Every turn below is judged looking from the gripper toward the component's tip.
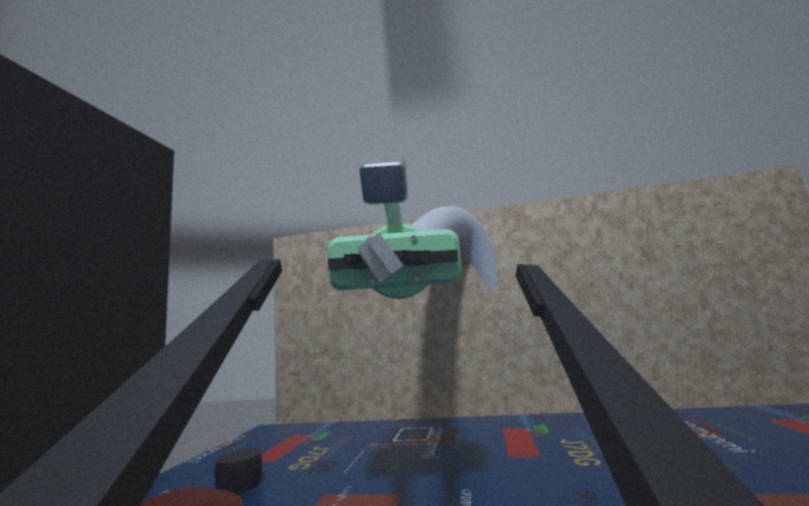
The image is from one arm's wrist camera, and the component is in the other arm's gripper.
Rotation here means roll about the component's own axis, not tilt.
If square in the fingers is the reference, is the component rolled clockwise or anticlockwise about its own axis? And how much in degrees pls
clockwise, 32°
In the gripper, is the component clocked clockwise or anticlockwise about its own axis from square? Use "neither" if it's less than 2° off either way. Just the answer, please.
clockwise
